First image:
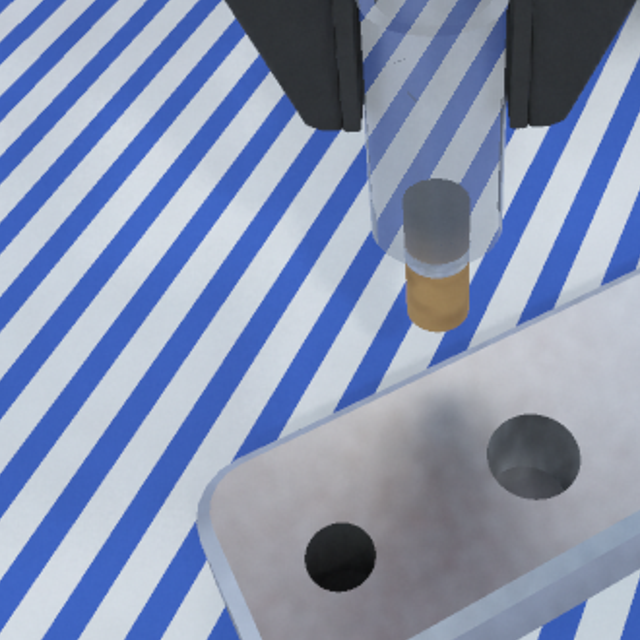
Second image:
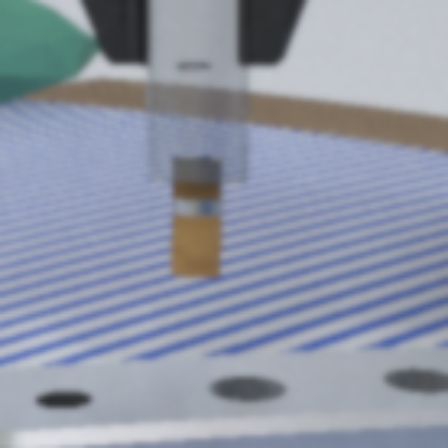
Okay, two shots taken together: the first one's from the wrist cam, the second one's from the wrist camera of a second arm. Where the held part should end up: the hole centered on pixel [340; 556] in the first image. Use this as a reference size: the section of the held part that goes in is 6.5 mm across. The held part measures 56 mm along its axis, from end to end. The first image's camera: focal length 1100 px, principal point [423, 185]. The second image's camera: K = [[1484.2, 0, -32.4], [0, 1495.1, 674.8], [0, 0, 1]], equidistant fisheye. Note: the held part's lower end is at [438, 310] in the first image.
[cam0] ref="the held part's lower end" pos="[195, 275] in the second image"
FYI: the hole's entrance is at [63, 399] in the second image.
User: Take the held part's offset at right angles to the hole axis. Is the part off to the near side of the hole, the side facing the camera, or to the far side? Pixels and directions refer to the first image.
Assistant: far
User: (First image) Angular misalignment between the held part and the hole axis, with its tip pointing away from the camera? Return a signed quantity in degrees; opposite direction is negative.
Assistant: -9
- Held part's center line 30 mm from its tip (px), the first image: [434, 71]
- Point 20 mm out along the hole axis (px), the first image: [326, 462]
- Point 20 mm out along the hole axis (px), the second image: [56, 237]
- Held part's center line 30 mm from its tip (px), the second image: [198, 42]
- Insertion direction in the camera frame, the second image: [0.06, 0.87, 0.49]
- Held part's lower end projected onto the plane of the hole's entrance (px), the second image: [196, 355]
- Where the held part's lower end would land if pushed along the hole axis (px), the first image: [437, 365]
